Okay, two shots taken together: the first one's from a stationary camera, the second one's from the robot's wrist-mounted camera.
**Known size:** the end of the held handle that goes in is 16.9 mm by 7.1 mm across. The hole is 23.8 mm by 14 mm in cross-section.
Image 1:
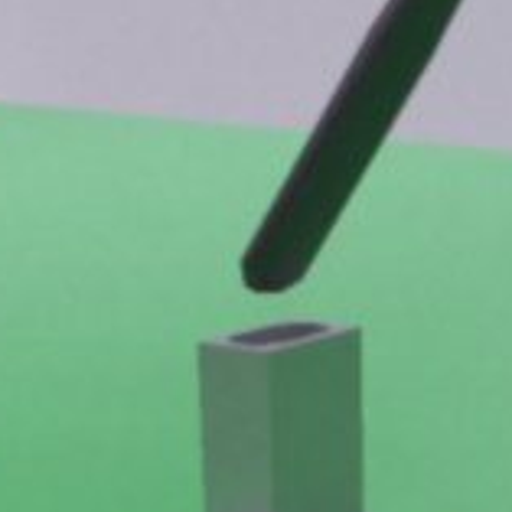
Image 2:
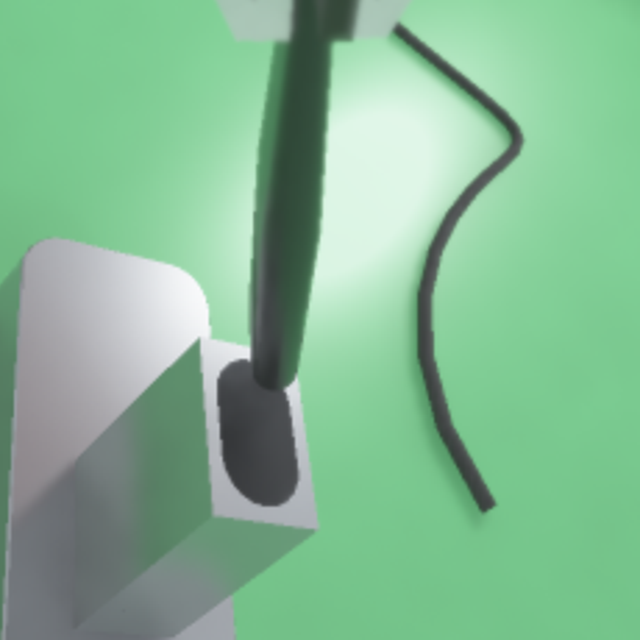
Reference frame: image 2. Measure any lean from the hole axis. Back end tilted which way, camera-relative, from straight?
Toward the camera.
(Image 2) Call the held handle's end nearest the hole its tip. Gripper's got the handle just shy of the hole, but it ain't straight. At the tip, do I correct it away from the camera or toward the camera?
Toward
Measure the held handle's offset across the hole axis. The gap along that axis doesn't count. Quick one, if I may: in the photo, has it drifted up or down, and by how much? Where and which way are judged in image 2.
Up, 8.2 mm
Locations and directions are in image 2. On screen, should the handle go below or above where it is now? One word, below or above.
below
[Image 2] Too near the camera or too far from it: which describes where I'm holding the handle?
Too far from it.
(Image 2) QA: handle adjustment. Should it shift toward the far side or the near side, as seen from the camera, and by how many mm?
Near side, 3.2 mm
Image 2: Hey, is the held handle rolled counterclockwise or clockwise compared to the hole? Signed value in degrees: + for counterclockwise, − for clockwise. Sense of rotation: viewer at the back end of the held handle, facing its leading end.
0
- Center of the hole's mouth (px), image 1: (279, 333)
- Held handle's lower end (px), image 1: (261, 287)
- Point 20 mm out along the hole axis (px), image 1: (276, 232)
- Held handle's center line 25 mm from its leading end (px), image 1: (324, 177)
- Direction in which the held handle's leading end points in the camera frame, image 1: [-0.45, 0.72, 0.52]
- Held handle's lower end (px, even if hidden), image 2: (271, 344)
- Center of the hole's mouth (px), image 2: (257, 429)
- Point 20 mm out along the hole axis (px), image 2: (328, 368)
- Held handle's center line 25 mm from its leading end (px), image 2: (278, 281)
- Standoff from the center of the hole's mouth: 10.8 mm
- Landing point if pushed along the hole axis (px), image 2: (236, 377)
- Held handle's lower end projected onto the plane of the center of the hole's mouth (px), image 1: (263, 342)
